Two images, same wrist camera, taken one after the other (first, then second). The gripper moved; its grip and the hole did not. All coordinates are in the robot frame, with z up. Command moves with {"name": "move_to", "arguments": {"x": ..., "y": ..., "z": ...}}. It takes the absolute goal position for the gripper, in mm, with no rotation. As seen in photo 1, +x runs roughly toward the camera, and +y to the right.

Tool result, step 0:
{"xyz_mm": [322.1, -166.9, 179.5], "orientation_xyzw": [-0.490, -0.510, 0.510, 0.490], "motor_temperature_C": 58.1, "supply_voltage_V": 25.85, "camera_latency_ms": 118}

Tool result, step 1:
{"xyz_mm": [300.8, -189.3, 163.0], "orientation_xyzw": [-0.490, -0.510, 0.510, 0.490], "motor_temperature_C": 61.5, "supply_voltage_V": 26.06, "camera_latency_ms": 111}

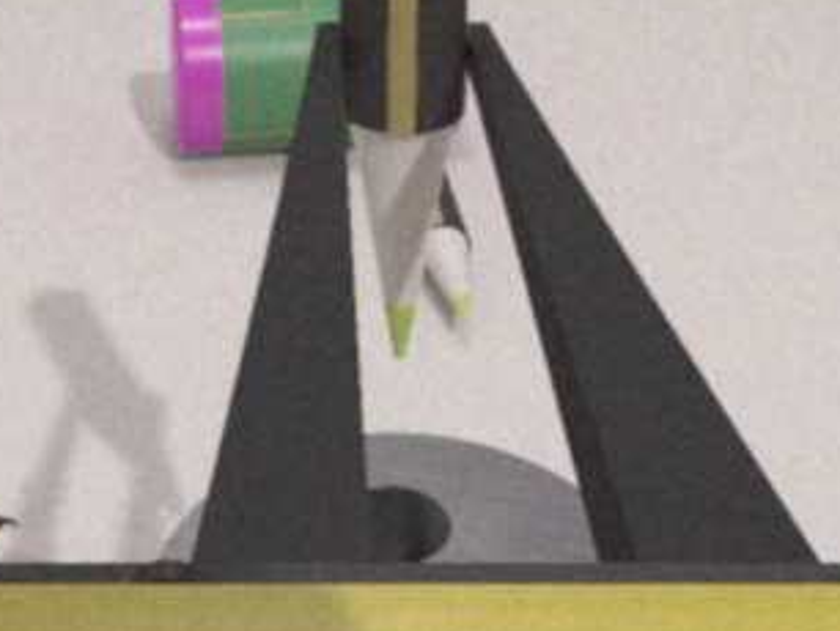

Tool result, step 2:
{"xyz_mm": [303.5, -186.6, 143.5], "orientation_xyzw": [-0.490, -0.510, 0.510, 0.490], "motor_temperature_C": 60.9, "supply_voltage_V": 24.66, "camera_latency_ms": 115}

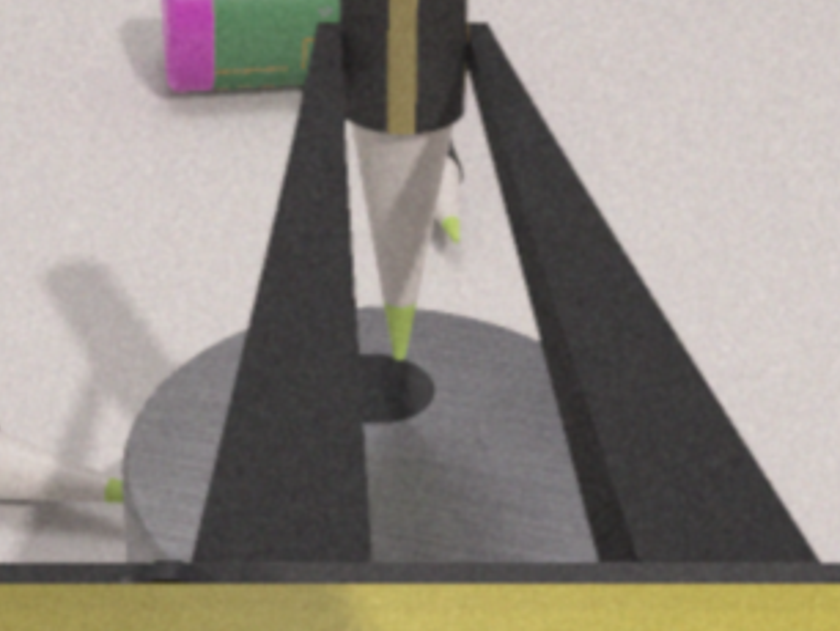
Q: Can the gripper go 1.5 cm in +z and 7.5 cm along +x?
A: {"name": "move_to", "arguments": {"x": 378.5, "y": -186.6, "z": 158.5}}
